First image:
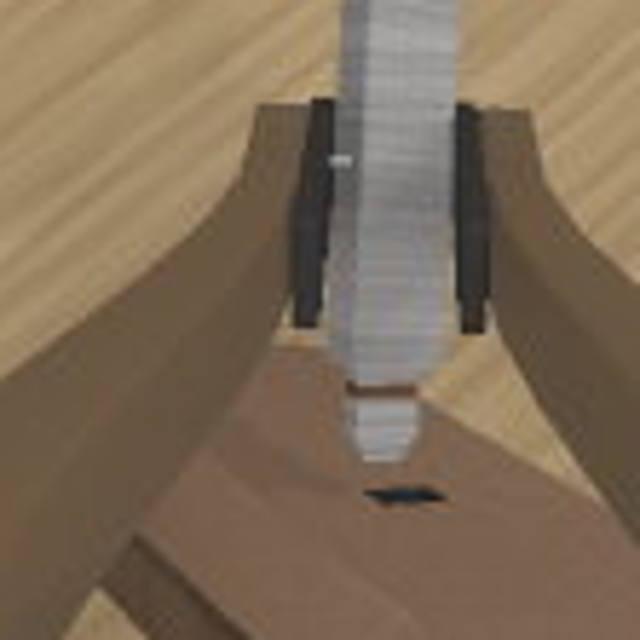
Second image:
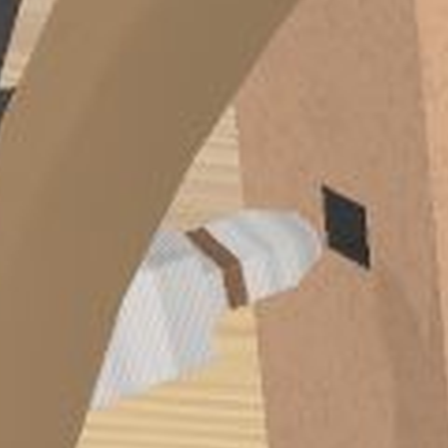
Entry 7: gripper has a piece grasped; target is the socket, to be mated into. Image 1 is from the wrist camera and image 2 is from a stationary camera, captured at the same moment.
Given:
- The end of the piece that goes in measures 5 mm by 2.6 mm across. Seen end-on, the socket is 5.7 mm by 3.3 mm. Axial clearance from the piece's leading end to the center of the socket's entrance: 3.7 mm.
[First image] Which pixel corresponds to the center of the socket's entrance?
[405, 495]
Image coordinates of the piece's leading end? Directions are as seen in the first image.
[379, 459]
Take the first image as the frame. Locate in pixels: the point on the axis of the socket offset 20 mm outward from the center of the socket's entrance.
[439, 255]
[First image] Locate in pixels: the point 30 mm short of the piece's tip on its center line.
[397, 76]
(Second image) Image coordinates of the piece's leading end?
[308, 233]
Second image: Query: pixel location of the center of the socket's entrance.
[345, 227]
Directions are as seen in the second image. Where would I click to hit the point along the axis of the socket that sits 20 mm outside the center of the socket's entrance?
[4, 296]
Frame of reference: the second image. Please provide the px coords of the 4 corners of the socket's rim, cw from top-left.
[323, 188], [363, 209], [369, 267], [328, 244]
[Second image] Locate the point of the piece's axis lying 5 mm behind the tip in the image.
[225, 264]
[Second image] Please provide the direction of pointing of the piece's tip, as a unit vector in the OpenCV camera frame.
[0.87, -0.34, 0.37]
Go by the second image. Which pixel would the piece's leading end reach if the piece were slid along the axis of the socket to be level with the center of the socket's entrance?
[370, 220]
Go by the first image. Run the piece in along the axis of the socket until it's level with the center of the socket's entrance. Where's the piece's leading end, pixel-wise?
[373, 504]
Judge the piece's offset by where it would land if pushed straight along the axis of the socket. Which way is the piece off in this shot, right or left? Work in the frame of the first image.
It's off to the left.
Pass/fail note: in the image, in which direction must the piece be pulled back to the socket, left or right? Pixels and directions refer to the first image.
Right
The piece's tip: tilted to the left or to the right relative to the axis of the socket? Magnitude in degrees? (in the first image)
Right, 5 degrees
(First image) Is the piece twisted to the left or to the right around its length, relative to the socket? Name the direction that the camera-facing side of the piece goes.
Left
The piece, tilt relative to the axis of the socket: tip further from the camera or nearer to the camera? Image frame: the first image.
Nearer
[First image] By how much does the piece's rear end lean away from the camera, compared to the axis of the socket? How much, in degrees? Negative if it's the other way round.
+8
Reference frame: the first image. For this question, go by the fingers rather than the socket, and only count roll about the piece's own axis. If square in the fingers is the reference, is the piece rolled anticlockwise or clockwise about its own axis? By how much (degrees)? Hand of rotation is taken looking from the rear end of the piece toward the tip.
Anticlockwise, 21 degrees
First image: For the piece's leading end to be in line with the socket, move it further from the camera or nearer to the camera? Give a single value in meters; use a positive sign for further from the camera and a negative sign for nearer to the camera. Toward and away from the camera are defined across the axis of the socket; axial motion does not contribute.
+0.0030
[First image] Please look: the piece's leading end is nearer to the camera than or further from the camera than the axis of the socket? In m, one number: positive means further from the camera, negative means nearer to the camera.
-0.0030
